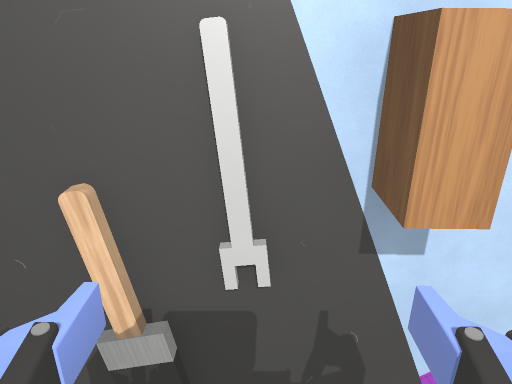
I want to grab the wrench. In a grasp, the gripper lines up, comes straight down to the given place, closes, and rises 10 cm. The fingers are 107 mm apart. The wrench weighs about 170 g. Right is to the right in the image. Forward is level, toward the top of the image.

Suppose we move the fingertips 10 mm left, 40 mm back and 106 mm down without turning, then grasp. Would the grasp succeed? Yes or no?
Yes
